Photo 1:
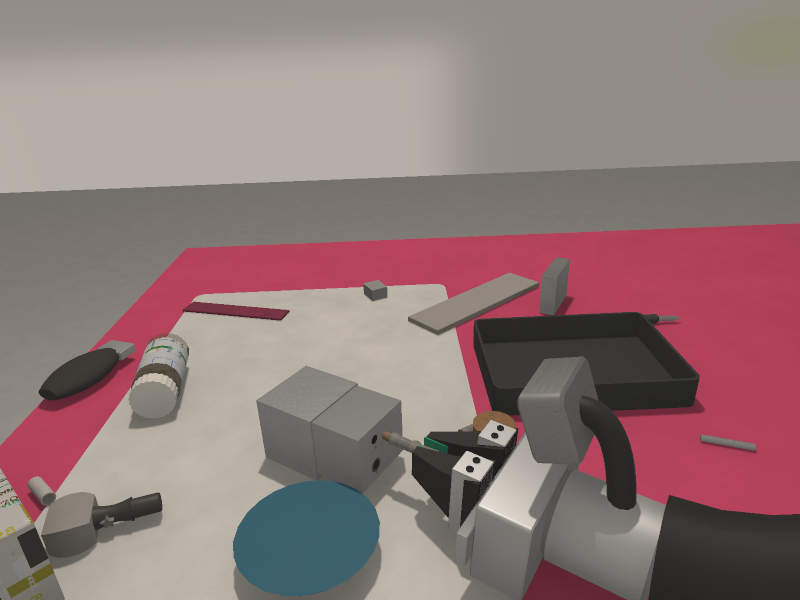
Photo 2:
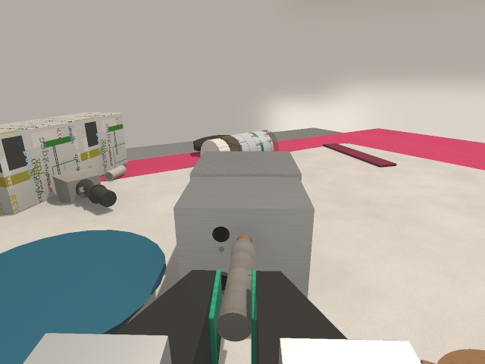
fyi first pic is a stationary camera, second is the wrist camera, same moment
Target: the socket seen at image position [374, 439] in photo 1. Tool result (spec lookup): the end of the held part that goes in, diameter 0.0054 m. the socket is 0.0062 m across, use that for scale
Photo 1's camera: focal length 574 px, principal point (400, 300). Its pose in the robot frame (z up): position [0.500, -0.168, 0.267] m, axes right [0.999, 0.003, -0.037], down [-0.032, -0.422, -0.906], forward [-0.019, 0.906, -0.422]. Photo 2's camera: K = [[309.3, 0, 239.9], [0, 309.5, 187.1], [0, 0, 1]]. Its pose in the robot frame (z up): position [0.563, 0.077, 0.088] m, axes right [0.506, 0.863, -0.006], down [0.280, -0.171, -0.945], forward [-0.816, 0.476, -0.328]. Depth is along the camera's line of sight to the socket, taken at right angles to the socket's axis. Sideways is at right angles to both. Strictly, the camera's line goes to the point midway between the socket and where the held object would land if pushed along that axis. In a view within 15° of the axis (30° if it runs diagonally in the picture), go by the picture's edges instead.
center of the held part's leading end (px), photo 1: (384, 435)
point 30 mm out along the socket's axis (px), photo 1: (415, 455)
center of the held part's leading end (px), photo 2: (244, 241)
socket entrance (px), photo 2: (221, 234)
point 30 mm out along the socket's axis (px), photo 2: (210, 288)
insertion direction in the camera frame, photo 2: [0.03, -0.33, 0.94]
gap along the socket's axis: 2 mm
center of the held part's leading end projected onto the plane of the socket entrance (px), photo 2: (244, 238)
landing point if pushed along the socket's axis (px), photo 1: (381, 434)
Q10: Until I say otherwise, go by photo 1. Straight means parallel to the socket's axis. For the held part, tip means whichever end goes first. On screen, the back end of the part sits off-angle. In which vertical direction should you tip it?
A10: Up
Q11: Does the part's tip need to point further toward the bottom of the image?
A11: Yes
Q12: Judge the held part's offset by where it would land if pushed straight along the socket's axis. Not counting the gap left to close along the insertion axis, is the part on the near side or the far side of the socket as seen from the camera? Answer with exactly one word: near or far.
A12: far
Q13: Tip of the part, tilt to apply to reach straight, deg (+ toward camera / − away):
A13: 2°
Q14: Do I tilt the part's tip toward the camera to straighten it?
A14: Yes.
